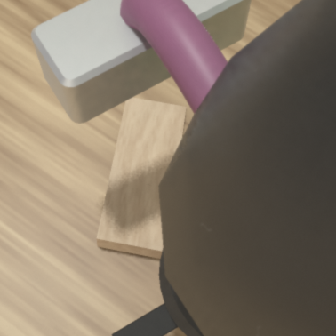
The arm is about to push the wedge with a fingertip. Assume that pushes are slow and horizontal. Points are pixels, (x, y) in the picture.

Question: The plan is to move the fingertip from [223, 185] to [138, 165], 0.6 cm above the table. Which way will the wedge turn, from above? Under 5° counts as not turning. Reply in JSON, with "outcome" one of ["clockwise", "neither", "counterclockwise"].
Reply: {"outcome": "counterclockwise"}
